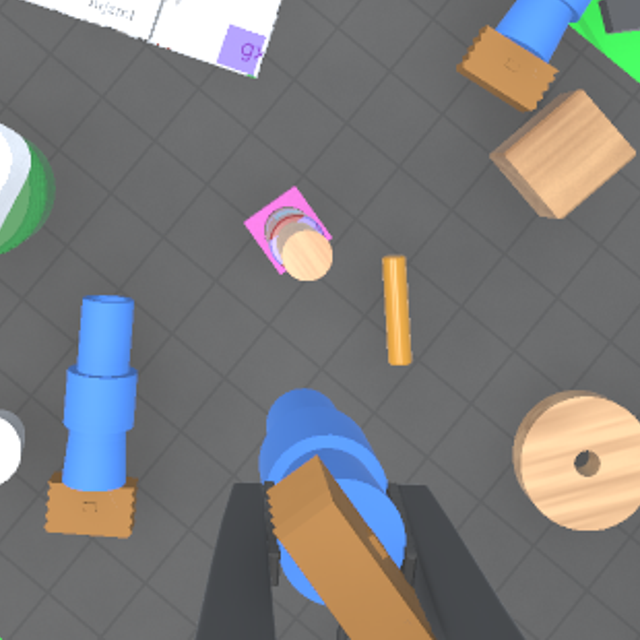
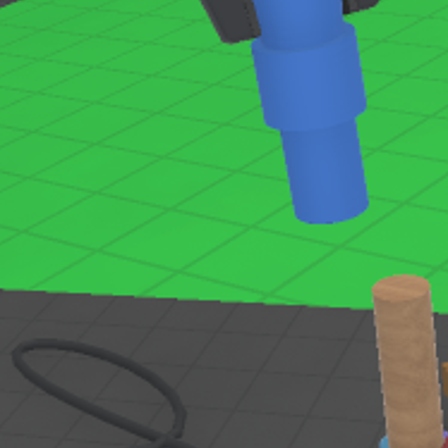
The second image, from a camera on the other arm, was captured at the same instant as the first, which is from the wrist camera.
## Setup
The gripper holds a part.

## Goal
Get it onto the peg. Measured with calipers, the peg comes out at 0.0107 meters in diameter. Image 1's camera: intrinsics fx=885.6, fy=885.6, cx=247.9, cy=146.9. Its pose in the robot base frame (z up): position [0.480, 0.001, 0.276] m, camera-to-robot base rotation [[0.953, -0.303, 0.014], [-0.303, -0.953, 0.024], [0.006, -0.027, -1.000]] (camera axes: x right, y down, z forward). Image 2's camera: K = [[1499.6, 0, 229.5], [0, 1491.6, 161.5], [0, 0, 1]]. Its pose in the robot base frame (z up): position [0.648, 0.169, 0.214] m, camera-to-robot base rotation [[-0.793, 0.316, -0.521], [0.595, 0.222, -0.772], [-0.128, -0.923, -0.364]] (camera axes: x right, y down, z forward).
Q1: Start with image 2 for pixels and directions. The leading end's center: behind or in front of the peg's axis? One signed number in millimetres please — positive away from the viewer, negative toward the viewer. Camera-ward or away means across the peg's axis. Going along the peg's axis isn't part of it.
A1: 32.7
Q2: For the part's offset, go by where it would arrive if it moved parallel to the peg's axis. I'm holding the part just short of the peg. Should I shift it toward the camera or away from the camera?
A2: I should shift it toward the camera.
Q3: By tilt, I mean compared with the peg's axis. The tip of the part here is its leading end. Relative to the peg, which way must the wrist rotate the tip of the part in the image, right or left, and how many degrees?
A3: Left, 3 degrees
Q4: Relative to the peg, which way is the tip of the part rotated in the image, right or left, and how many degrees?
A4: Right, 3 degrees
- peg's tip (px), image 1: (307, 255)
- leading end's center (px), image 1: (302, 425)
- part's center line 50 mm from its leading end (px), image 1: (338, 531)
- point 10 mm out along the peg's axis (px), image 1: (310, 260)
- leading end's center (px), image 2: (331, 209)
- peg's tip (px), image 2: (400, 287)
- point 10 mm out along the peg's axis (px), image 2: (396, 238)
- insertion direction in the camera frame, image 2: [0.13, 0.92, 0.36]
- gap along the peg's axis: 2.7 mm
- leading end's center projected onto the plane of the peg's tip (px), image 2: (333, 221)
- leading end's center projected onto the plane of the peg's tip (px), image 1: (302, 421)
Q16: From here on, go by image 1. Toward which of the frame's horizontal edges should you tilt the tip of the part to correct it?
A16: Toward the bottom edge
